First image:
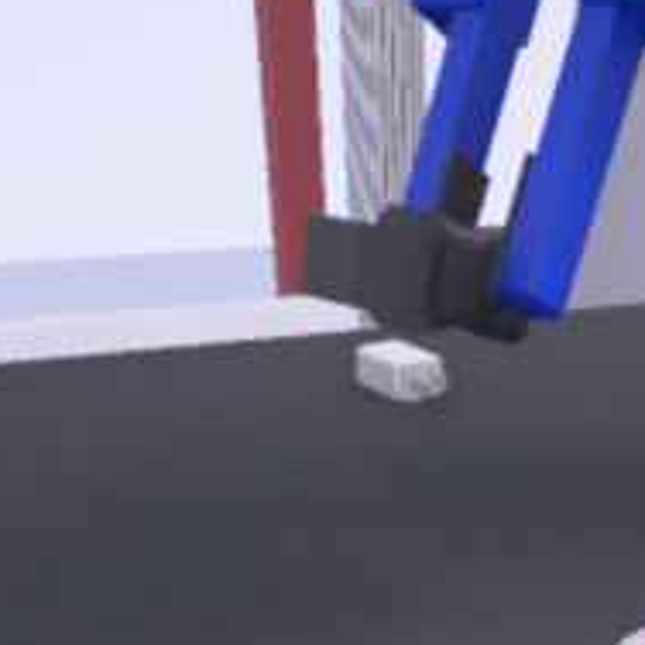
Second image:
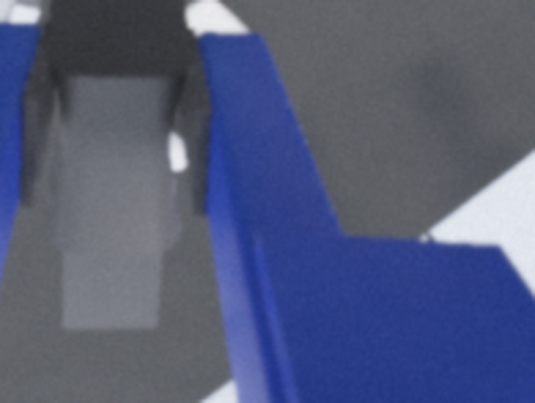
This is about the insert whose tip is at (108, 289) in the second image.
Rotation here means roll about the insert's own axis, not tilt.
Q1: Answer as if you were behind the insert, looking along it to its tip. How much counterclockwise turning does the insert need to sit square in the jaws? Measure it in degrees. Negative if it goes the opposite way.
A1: -3

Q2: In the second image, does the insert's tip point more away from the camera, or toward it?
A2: away
